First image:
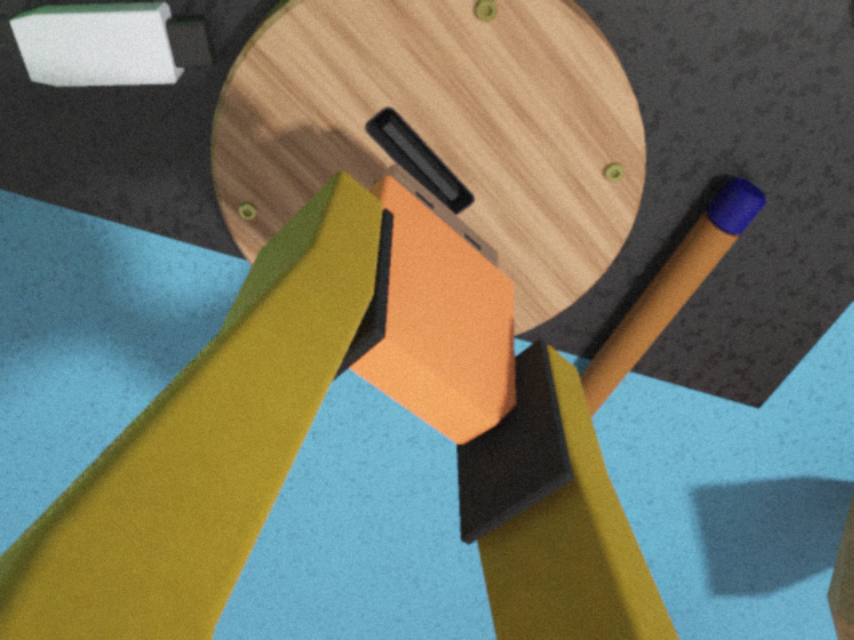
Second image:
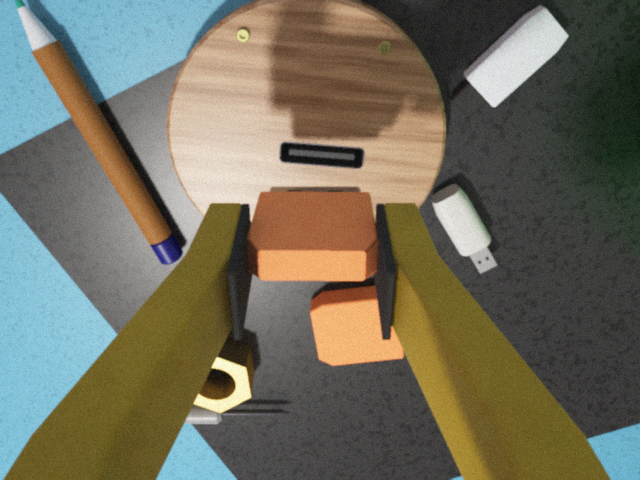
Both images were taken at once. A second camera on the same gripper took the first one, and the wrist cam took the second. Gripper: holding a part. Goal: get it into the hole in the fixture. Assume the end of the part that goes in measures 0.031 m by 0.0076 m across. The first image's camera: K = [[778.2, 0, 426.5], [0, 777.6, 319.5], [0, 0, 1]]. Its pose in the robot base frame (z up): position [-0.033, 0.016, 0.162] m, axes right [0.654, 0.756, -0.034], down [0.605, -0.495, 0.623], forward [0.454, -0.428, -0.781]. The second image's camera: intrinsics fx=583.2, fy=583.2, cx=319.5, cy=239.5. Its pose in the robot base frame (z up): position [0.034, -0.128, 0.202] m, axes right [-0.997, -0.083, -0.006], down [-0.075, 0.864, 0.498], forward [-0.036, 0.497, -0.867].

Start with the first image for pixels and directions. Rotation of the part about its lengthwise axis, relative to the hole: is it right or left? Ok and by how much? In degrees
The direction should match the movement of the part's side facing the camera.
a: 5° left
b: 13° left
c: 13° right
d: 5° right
a
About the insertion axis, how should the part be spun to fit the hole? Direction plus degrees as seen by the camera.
CW 5°
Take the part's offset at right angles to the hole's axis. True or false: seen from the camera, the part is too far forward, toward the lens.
True
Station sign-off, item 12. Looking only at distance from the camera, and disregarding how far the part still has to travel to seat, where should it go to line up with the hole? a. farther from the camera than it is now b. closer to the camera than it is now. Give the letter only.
a
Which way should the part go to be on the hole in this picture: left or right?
left
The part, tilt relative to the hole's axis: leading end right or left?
Right
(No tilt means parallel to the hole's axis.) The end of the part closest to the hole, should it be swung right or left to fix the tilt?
It should be swung left.
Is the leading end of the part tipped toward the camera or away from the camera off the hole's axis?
Toward
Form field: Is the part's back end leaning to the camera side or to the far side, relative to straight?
The back end leans 3° to the far side.
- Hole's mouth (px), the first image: (421, 164)
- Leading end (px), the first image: (437, 219)
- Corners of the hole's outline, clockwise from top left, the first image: (363, 127), (389, 105), (475, 199), (450, 217)
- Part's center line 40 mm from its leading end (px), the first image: (422, 352)
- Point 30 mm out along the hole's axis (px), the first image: (415, 232)
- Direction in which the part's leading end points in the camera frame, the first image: [0.07, -0.66, 0.75]
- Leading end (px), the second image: (315, 196)
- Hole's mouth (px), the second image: (321, 155)
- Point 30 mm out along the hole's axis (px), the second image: (321, 188)
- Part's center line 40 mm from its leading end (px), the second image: (312, 250)
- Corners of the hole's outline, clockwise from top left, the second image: (281, 142), (364, 148), (361, 168), (279, 161)
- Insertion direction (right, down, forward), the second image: [0.01, -0.50, 0.87]
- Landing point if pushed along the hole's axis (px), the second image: (316, 165)
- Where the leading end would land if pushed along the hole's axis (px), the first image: (440, 158)
